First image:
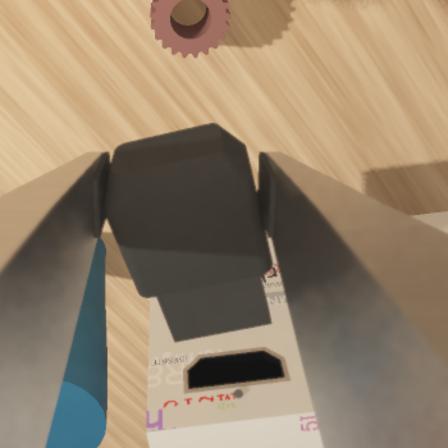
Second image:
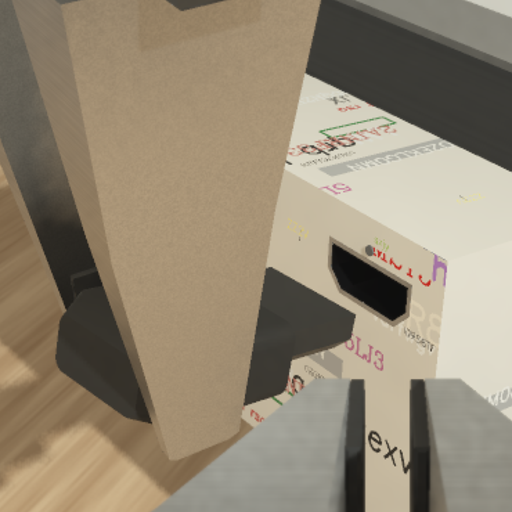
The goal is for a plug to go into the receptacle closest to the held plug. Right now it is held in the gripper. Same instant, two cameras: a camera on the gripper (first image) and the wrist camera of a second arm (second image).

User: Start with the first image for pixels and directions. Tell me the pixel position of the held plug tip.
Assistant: (221, 318)
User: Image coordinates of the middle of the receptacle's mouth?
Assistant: (234, 368)
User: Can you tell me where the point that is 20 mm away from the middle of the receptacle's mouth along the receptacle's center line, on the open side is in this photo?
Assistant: (226, 298)
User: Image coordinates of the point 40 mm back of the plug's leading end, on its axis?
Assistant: (175, 173)
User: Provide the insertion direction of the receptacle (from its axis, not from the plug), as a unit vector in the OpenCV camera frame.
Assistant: [0.12, 0.92, 0.38]
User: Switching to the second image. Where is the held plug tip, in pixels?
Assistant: (309, 310)
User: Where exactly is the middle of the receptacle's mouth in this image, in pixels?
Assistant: (367, 284)
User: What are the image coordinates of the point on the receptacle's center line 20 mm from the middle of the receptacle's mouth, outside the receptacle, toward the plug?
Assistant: (278, 313)
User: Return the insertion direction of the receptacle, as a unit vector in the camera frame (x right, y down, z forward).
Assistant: [0.76, -0.26, 0.60]
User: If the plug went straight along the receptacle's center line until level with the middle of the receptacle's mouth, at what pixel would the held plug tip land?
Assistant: (373, 289)
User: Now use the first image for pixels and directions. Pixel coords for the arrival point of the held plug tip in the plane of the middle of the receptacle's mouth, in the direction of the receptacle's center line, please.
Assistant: (227, 368)
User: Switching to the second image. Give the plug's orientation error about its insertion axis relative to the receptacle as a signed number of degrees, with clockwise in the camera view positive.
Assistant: 2°
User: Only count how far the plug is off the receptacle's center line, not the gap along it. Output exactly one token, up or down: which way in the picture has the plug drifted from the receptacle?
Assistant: down
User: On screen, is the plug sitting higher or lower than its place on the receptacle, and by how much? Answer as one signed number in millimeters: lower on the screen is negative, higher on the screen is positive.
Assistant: -1.1 mm
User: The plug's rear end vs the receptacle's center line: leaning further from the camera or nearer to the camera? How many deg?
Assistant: Nearer, 11°
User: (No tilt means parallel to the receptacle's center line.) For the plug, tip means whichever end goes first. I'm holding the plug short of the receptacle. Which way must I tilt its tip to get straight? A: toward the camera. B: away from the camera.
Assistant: A
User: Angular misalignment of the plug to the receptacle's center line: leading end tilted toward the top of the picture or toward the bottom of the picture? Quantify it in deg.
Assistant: Down, 2°
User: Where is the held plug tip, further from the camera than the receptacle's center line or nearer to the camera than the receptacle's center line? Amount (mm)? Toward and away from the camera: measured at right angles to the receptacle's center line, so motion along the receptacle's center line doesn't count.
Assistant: Nearer, 1.1 mm
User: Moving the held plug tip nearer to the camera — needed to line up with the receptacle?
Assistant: No
